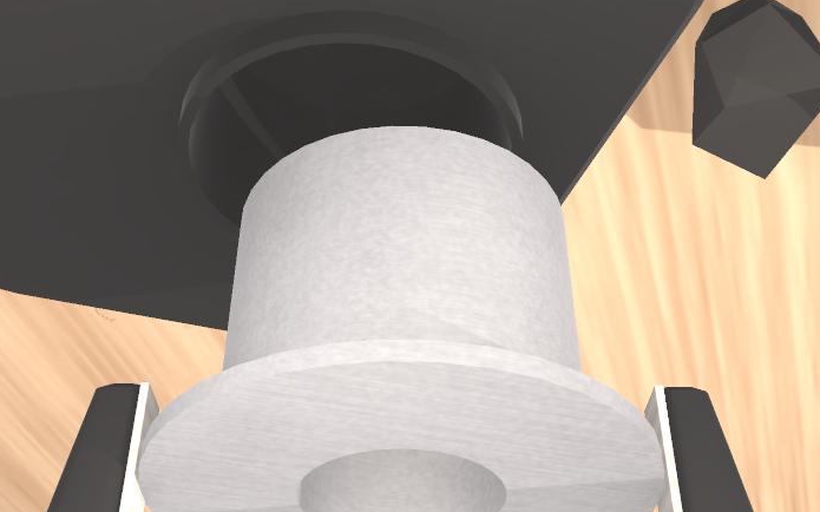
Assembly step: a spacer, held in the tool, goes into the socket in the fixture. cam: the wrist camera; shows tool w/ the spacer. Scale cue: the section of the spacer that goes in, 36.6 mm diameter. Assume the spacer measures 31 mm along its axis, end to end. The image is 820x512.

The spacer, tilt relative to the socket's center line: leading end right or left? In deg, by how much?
0.0°
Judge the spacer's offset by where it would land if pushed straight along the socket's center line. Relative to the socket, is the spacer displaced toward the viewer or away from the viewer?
Away from the viewer
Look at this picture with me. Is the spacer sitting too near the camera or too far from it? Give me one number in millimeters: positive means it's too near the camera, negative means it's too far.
-4.3 mm
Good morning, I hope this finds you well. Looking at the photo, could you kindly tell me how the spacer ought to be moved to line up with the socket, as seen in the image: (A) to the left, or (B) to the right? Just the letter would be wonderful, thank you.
A
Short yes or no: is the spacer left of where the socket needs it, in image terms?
No
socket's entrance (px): (351, 163)
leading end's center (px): (402, 237)
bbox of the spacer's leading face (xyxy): [241, 126, 564, 325]
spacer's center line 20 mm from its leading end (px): (401, 392)
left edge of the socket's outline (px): (189, 159)
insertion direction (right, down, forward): [0.00, -0.77, 0.64]
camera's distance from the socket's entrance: 12.5 cm
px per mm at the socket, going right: 8.7
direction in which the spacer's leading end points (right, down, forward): [0.00, -0.77, 0.64]
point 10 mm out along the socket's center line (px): (347, 232)
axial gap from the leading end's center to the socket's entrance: 7.2 mm
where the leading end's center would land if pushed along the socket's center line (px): (403, 189)
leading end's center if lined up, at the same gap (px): (348, 212)
